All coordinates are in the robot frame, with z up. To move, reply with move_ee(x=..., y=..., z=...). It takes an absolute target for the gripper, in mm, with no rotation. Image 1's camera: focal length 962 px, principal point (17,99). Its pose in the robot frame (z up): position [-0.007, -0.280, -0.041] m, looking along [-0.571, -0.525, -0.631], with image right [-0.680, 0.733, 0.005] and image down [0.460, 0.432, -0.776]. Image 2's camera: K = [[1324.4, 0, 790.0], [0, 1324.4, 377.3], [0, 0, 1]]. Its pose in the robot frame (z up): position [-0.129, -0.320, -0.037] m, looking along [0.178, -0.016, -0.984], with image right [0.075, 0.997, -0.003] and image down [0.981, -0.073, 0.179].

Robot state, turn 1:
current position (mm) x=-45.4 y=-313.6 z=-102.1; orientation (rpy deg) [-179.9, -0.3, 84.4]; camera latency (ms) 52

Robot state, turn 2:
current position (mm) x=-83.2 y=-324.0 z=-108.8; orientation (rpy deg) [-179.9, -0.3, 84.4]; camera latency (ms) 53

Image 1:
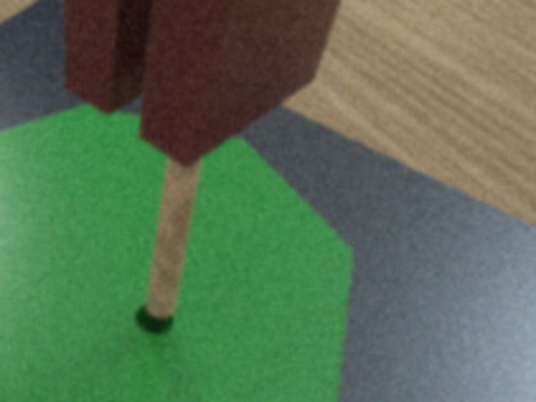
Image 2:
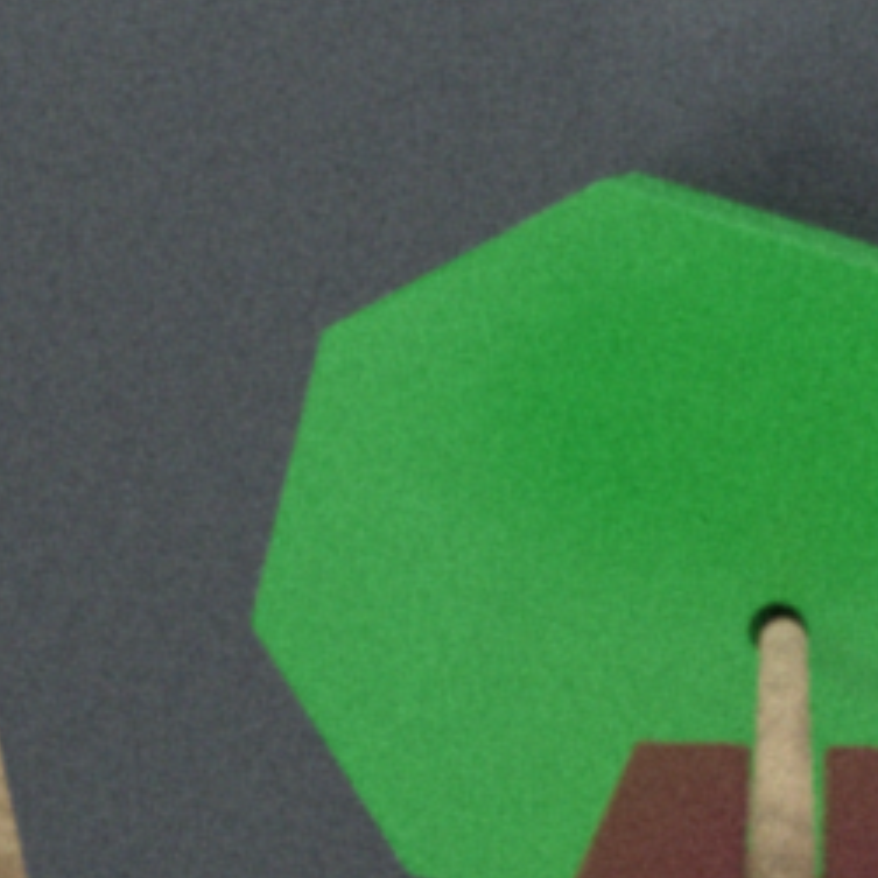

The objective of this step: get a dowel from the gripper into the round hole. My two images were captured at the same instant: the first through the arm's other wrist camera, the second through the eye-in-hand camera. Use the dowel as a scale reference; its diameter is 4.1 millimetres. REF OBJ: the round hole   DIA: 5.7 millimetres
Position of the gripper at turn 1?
x=-45.4 y=-313.6 z=-102.1
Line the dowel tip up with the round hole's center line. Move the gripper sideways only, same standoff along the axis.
move_ee(x=-83.1, y=-324.6, z=-108.8)
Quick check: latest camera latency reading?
53 ms
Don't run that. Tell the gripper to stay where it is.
move_ee(x=-83.2, y=-324.0, z=-108.8)
